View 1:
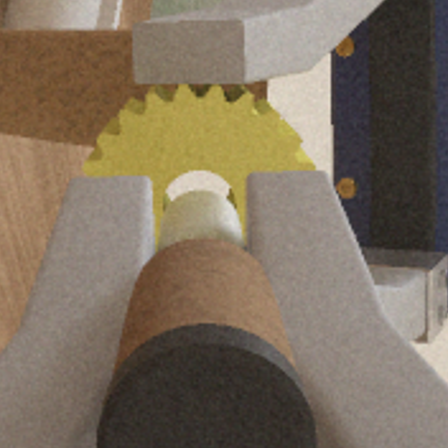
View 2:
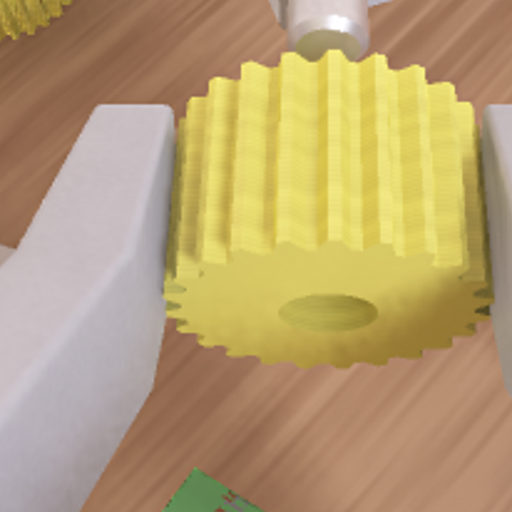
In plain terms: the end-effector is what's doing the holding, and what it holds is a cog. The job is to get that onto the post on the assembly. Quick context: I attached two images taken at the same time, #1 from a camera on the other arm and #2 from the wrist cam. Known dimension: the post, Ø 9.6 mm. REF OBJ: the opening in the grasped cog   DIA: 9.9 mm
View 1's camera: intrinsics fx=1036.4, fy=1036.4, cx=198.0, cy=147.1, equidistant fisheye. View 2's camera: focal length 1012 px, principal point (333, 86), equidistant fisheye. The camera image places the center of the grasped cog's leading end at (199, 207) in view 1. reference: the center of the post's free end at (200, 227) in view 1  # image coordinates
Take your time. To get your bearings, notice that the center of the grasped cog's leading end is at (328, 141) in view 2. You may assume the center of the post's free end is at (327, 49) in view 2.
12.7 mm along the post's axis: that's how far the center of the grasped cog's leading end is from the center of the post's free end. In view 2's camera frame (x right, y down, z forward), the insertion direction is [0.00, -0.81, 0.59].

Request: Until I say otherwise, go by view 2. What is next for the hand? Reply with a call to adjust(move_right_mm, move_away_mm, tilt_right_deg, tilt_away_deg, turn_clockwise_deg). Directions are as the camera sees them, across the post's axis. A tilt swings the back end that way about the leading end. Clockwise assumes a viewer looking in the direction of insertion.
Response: adjust(-0.1, 0.0, 0, 0, 0)

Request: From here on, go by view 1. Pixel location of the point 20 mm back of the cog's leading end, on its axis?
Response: (197, 183)

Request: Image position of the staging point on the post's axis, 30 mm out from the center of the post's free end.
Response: (198, 186)

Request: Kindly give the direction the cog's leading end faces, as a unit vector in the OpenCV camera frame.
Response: [0.01, 0.13, -0.99]

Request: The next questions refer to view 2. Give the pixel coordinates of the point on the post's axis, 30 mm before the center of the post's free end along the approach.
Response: (328, 287)

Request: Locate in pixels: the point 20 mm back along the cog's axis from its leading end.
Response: (328, 312)

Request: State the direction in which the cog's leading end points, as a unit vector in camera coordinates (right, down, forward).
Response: [0.00, -0.81, 0.58]

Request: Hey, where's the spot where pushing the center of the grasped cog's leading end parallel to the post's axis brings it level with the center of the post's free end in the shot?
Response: (328, 49)

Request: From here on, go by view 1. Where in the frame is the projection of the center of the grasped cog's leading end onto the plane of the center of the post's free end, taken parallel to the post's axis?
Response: (199, 226)

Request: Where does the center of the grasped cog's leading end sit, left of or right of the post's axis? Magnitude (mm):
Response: 0.0 mm
